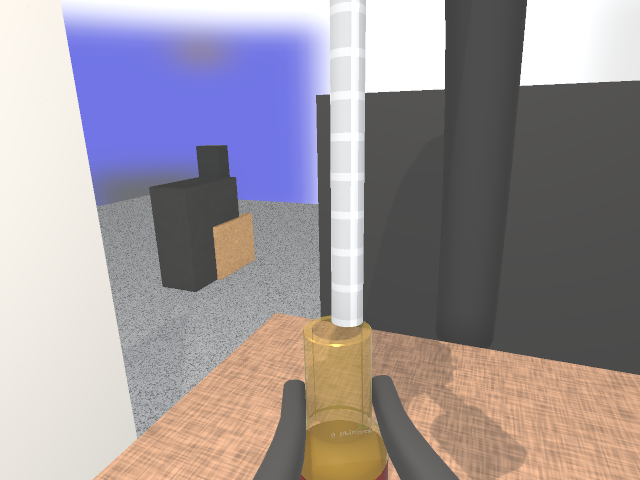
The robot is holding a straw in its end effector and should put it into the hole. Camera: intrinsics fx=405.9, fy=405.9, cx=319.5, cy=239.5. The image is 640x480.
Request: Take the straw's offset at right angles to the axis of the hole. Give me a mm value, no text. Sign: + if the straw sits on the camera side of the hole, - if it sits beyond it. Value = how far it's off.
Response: -1.4
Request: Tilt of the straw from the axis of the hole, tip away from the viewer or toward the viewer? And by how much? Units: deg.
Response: 2 degrees toward
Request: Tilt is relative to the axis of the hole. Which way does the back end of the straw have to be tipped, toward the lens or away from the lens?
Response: Toward the lens
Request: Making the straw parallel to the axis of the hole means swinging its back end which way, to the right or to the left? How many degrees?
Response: 1 degree left
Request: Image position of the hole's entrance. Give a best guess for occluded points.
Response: (337, 328)
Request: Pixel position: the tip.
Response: (347, 320)
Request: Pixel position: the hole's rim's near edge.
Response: (336, 340)
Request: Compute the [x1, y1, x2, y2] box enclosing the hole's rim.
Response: [311, 318, 362, 340]
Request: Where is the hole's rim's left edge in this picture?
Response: (311, 328)
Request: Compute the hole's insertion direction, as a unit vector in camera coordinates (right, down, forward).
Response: [0.03, 0.97, 0.22]
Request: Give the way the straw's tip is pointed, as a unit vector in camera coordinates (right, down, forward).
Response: [0.01, 0.98, 0.19]
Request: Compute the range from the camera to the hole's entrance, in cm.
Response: 12.2 cm
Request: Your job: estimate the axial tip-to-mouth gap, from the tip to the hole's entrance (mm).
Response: 1.8
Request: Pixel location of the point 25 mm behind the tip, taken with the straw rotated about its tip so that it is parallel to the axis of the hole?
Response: (345, 238)
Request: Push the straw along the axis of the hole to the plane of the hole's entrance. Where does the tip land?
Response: (347, 326)
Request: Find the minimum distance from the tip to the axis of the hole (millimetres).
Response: 3.3
